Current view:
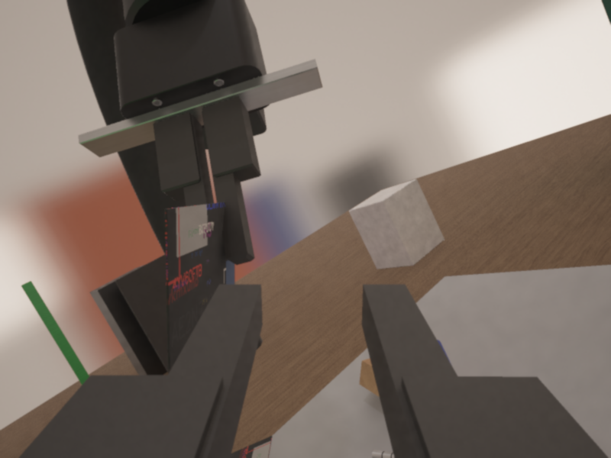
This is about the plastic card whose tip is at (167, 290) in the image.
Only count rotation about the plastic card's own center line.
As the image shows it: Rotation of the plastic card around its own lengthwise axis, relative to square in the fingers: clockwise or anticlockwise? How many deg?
clockwise, 17 degrees

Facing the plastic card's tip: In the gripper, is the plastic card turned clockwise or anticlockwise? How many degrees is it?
clockwise, 17 degrees
